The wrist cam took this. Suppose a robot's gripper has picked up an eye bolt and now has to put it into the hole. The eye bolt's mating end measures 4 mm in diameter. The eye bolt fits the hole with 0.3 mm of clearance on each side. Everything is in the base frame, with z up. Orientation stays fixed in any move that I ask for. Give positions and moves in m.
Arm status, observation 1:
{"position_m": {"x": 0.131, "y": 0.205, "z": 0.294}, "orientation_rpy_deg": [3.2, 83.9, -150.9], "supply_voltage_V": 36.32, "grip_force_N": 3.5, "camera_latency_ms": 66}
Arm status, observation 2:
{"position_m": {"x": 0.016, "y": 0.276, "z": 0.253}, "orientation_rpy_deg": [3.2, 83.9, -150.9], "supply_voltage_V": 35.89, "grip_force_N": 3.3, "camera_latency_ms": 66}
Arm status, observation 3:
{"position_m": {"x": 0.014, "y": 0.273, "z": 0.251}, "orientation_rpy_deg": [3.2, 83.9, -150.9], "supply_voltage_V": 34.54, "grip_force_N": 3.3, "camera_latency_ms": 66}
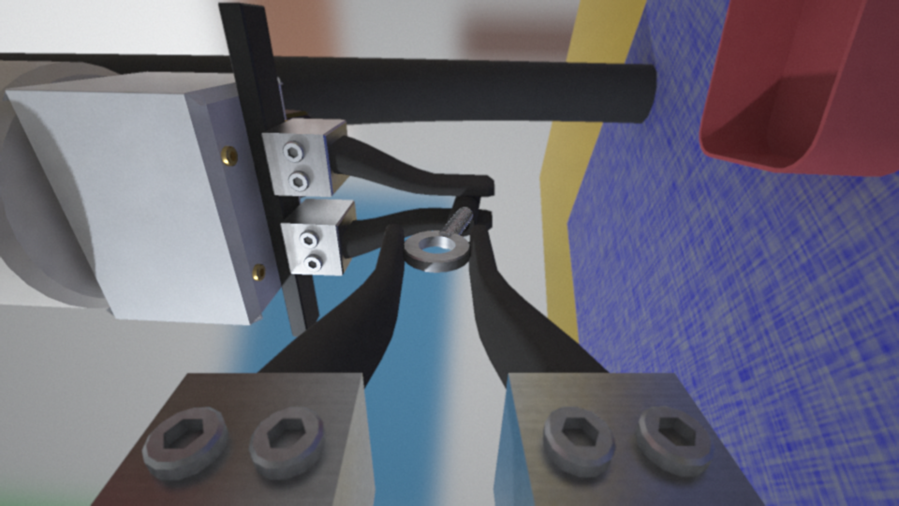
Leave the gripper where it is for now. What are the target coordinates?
{"x": 0.014, "y": 0.273, "z": 0.251}
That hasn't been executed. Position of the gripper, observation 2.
{"x": 0.016, "y": 0.276, "z": 0.253}
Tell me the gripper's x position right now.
0.014 m
